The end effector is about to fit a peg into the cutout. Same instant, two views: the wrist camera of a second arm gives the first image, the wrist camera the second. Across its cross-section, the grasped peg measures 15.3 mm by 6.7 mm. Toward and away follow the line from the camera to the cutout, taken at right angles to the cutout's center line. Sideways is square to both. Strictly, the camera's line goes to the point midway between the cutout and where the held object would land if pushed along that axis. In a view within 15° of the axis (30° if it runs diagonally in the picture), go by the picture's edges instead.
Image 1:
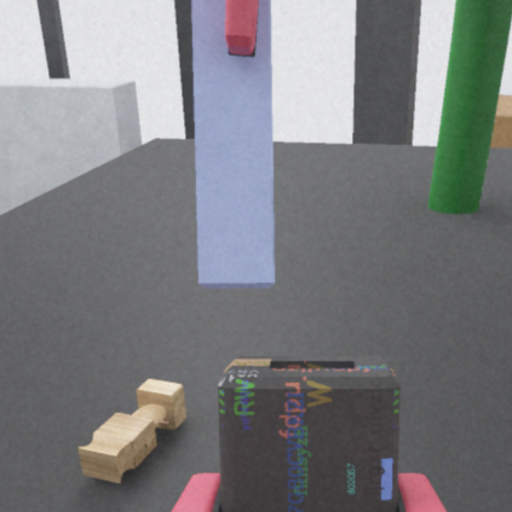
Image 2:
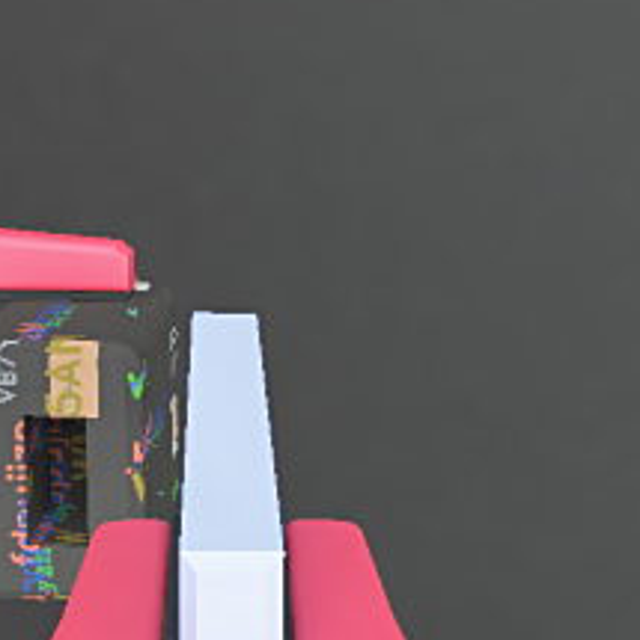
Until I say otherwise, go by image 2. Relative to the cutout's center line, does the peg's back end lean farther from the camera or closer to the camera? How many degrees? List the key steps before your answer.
If it were straight, the peg would be seen about 16° from end-on
It's seen about 14° from end-on
Its back end leans 16 - 14 = 2° closer to the camera, so its tip points farther from the camera
=> 2 degrees closer

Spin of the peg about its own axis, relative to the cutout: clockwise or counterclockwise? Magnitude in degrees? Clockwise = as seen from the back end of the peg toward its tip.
1 degree clockwise

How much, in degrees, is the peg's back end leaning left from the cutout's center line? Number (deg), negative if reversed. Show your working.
Tip at [223, 380]
50 mm back along its center line: [227, 537]
If it were straight, that would be at [169, 541]
The difference has a component of 50.9 px right
At about 12.59 px/mm, that's 50.9 / 12.59 = 4.0 mm
Its back end leans asin(4.0 / 50) = 5° that way, so its tip points left
=> -5

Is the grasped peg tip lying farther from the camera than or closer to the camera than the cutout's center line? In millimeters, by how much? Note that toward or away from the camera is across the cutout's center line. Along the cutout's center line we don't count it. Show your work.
Image 2: tip at [223, 380], cutout at [56, 481]
Image 1: tip at [237, 288], cutout at [312, 364]
Let g be the gap along the axis, d the offset away from image 2's camera, and s the offset to the right in image 2
s ≈ 12.1 mm
In image 2 it looks -18.2 mm out along the axis: 0.36 g + 0.93 d - 0.08 s = -18.2
In image 1 it looks 16.2 mm out along the axis: 0.98 g - 0.09 d + 0.19 s = 16.2
Solving: g = 12.1 mm, d = -23.2 mm
=> 23.2 mm closer

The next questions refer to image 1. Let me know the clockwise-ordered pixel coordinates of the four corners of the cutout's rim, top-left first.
[270, 360], [353, 360], [356, 369], [268, 369]

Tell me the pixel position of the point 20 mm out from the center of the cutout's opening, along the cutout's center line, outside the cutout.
[312, 256]

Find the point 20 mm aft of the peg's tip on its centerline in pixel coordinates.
[235, 191]

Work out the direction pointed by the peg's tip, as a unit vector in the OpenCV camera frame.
[0.01, 0.99, 0.11]

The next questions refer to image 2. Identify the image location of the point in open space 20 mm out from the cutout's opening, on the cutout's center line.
[21, 540]

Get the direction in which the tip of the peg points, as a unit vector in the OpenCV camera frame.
[-0.02, -0.18, 0.98]

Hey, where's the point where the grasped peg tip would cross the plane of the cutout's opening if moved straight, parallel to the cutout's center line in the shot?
[233, 353]

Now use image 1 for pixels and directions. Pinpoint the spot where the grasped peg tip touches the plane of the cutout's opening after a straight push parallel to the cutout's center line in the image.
[238, 344]

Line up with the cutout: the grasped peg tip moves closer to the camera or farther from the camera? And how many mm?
21.7 mm closer

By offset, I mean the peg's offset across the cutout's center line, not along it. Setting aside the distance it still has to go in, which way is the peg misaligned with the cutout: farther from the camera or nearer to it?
Farther

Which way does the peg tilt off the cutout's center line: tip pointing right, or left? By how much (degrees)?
0 degrees

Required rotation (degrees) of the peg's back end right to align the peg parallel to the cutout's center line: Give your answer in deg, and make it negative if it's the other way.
0
